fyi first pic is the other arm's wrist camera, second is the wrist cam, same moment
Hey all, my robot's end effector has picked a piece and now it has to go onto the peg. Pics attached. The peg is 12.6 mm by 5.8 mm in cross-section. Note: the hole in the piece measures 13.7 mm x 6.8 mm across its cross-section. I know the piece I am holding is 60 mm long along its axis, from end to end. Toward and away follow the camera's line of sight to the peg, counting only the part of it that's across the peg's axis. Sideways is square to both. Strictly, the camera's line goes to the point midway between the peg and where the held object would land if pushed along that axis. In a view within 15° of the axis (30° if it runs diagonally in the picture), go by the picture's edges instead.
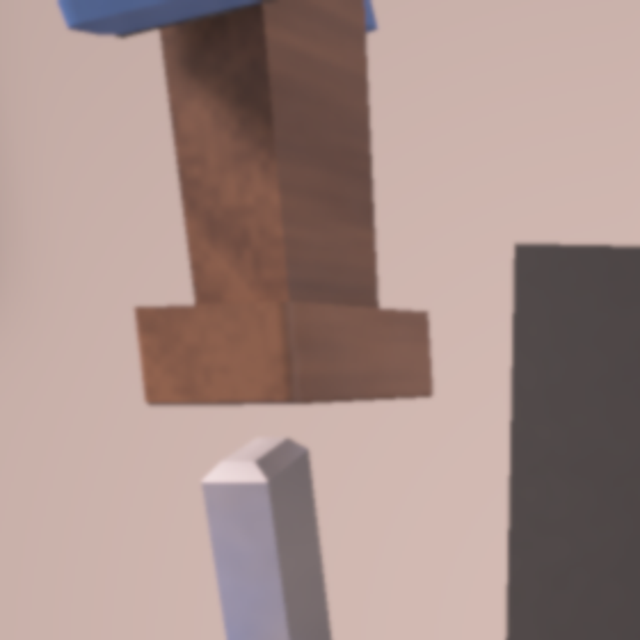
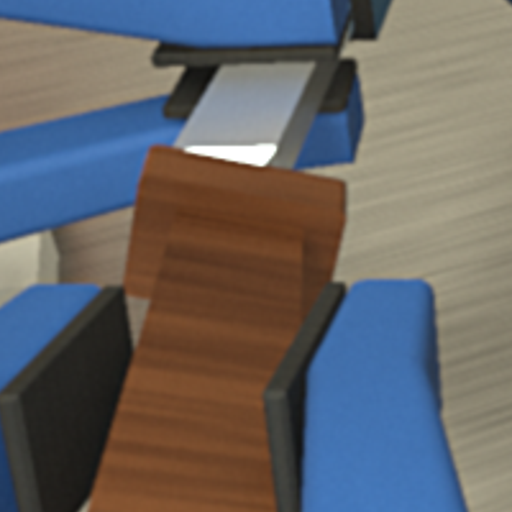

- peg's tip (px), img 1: x=255, y=449
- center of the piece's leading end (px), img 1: x=299, y=401
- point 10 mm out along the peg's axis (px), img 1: x=240, y=337
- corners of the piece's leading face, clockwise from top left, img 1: x=138, y=405, x=301, y=398, x=438, y=397, x=296, y=405
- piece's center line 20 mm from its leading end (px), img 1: x=279, y=170
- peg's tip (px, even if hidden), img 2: x=224, y=175
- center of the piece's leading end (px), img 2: x=240, y=219
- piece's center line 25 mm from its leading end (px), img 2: x=221, y=335
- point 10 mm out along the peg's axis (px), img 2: x=202, y=217
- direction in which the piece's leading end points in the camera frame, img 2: [-0.15, -0.51, 0.84]
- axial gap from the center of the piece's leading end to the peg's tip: 4.0 mm
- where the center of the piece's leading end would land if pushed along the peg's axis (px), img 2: x=247, y=203
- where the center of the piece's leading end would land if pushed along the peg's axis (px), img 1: x=304, y=443
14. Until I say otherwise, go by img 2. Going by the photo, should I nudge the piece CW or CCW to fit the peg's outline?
Nudge it 18.4° CCW.
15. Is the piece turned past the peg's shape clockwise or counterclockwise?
clockwise
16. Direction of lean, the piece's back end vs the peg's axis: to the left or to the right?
right
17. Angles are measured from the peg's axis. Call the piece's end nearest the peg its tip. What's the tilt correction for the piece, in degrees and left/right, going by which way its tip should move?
7.4° right
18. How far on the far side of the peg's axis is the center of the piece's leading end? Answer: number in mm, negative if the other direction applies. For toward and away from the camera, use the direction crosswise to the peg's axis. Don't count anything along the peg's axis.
2.1
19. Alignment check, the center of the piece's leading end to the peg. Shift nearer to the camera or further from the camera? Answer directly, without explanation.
nearer
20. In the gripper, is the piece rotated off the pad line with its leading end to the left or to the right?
left
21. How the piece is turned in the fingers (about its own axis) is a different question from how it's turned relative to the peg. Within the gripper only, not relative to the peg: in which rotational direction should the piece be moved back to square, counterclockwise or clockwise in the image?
Counterclockwise
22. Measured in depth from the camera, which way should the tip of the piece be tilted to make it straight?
Toward the camera
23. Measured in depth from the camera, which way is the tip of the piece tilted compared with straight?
Away from the camera
